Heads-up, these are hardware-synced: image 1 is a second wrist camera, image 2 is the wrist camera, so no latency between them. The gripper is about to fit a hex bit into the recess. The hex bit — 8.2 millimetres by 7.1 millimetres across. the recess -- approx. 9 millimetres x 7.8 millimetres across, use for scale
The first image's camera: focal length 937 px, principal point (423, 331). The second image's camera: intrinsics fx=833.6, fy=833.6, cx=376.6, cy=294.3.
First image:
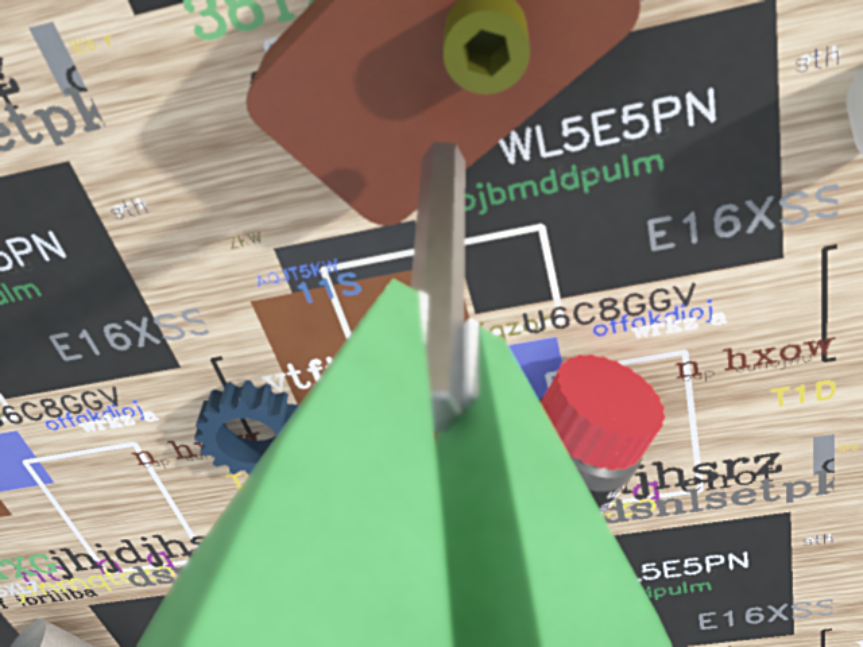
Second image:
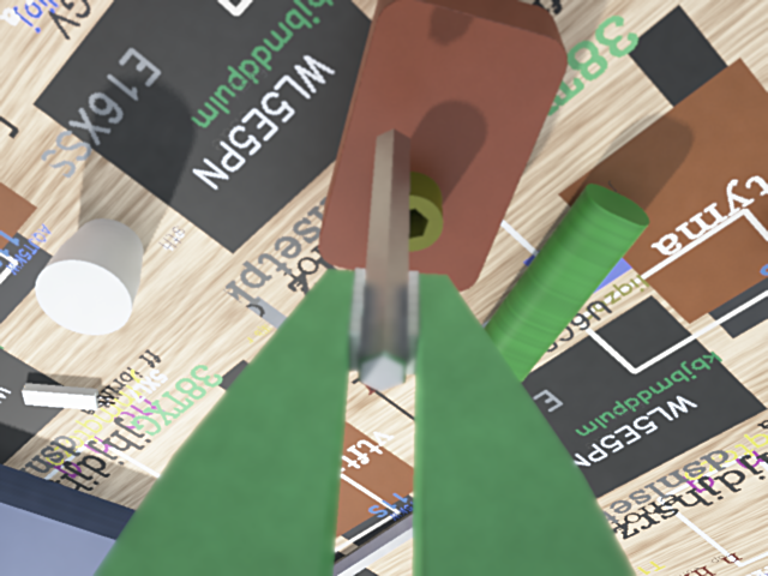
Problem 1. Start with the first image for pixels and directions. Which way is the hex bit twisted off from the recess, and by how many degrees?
Counterclockwise, 13°

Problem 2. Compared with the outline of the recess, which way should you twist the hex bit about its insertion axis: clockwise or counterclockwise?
Twist it clockwise.

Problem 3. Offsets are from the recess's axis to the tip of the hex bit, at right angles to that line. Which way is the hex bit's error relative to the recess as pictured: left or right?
Left

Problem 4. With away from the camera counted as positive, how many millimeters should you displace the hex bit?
-20.0 mm
